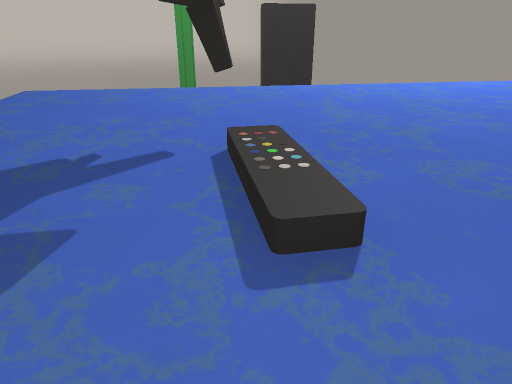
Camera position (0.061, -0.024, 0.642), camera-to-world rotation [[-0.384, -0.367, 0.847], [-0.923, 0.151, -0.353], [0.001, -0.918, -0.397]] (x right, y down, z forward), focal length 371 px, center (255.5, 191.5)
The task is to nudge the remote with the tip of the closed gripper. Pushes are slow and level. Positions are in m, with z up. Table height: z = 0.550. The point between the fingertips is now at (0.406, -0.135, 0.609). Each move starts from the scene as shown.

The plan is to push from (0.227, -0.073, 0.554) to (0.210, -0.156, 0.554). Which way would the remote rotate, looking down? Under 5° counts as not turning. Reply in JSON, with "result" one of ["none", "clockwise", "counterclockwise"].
{"result": "counterclockwise"}

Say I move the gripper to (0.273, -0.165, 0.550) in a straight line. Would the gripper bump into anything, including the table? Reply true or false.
true

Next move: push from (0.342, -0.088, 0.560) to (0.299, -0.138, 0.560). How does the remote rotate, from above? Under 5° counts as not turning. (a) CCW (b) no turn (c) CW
c

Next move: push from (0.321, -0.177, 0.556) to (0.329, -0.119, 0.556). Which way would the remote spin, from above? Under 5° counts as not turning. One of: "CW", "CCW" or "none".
CCW

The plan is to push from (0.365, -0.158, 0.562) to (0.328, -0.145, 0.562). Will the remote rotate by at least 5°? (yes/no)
no

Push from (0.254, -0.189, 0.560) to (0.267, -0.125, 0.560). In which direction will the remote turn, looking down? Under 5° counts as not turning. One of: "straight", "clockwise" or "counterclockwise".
straight
